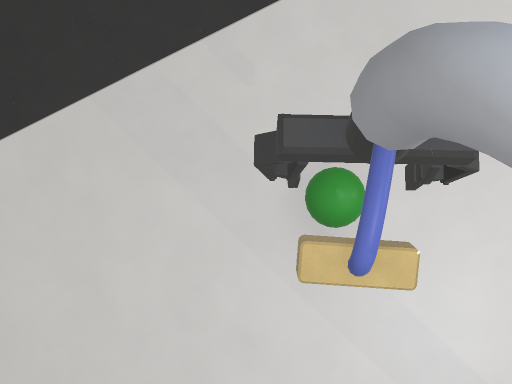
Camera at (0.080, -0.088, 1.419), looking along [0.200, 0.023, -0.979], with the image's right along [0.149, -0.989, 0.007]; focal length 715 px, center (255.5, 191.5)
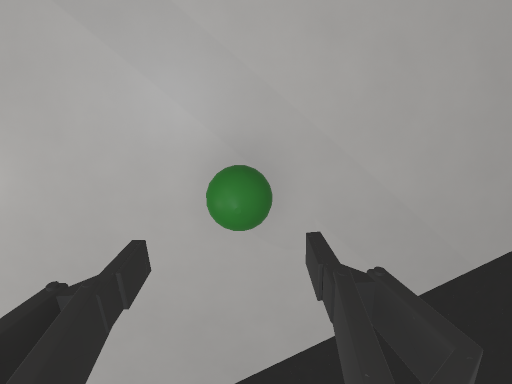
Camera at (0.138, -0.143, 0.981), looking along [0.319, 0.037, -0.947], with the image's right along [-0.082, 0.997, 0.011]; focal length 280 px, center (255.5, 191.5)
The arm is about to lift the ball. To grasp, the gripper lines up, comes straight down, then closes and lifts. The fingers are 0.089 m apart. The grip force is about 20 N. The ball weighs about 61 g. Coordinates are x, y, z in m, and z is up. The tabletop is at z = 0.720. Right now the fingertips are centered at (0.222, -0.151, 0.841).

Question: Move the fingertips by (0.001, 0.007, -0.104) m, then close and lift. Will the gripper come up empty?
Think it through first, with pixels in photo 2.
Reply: Open fingertips: (195, 196) and (292, 192)
Their height above the table: 0.017 m
Way in: clear.
The fingers overlap it by 0.041 m from their tips.
Width at the pads: 0.057 m
Once gripped, the pads press on it head-on.
Weight: about 61 g
Center of mass: (239, 198), 0.001 m horizontally from the middle of where it's gripped
The pads can hold that.
Answer: No.

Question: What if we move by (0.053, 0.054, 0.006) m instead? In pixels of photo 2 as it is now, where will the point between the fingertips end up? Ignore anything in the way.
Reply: (309, 338)
